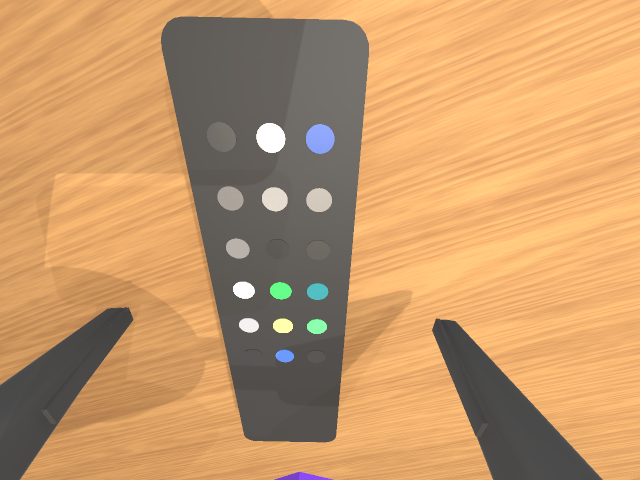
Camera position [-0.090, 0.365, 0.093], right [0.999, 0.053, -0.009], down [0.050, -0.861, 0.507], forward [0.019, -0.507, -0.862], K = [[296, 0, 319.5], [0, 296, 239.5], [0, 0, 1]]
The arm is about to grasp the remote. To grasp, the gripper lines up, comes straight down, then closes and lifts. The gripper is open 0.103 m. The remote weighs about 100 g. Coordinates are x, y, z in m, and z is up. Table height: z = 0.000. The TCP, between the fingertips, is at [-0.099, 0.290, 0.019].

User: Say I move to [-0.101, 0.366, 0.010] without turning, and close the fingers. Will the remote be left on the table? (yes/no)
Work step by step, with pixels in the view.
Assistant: Open fingertips: [56, 43] and [489, 64]
Their height above the table: 0.010 m
Way in: clear.
The fingers overlap it by 0.008 m from their tips.
Width at the pads: 0.043 m
Once gripped, the pads press on it head-on.
Weight: about 100 g
Center of mass: [285, 299], 0.077 m horizontally from the middle of where it's gripped
The pads can hold that.
Answer: no

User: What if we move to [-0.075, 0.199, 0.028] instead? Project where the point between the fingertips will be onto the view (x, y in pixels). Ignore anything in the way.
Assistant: [334, 473]

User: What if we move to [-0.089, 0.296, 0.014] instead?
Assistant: [314, 296]

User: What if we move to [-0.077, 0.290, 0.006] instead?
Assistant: [345, 295]

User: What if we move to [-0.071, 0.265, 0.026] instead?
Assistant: [357, 385]

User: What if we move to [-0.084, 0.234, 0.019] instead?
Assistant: [319, 412]
